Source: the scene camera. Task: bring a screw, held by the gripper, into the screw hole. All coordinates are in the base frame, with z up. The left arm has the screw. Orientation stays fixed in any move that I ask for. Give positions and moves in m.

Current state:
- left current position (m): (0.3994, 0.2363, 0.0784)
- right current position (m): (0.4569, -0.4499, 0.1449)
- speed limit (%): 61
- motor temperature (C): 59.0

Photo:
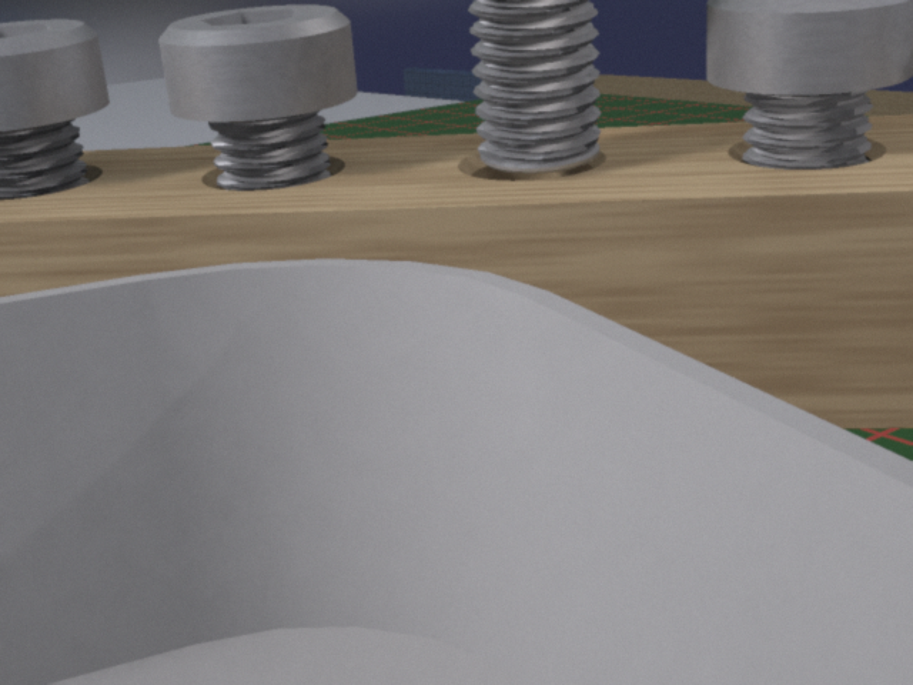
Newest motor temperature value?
59.0 C

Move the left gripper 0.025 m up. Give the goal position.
(0.3994, 0.2363, 0.1034)
